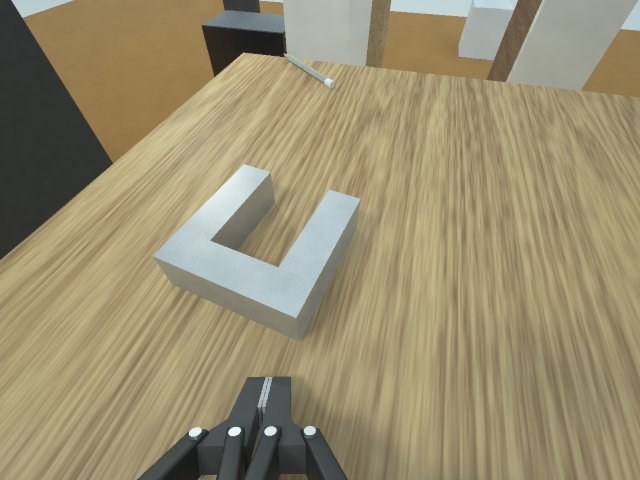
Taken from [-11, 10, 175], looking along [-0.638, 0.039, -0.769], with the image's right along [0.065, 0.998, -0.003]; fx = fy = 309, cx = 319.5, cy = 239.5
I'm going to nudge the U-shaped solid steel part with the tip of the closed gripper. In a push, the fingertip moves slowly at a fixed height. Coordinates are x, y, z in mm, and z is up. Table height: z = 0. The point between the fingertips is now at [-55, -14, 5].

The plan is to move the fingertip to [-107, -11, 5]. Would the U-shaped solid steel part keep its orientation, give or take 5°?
No.

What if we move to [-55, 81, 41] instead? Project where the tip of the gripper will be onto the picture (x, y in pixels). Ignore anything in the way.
[478, 350]
